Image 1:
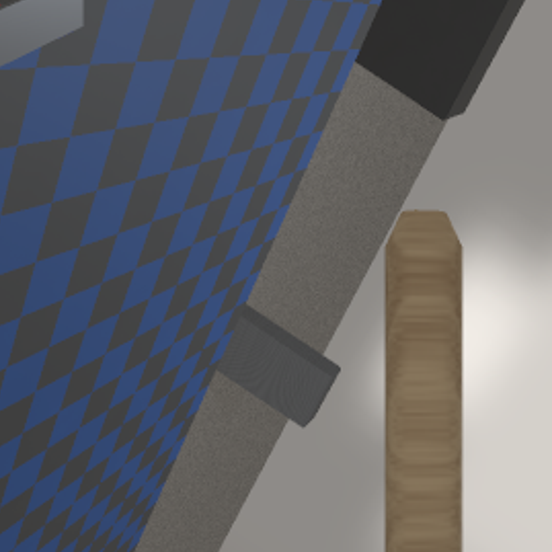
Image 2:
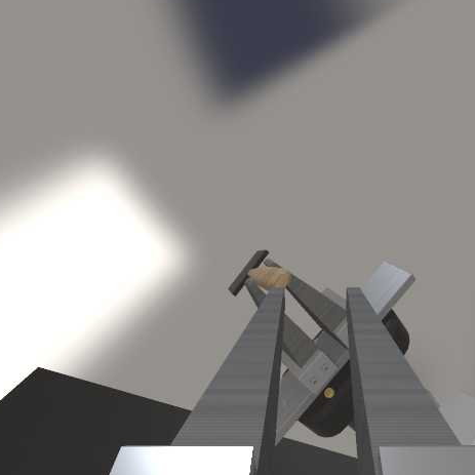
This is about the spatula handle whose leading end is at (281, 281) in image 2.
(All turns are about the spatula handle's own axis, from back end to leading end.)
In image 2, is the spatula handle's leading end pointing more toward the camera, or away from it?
toward
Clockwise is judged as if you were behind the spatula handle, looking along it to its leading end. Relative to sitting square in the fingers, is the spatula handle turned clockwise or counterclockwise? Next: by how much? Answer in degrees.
clockwise, 7 degrees
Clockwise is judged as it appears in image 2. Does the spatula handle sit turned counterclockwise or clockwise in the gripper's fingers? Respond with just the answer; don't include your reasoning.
counterclockwise
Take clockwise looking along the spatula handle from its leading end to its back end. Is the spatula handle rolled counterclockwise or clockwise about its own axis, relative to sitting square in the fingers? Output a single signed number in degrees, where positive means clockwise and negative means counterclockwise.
-7
